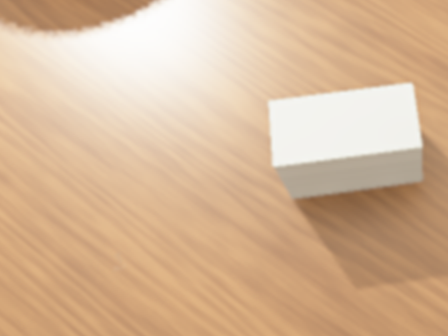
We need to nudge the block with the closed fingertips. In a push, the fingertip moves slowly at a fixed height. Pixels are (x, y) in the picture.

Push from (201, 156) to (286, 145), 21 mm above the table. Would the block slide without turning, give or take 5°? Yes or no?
Yes
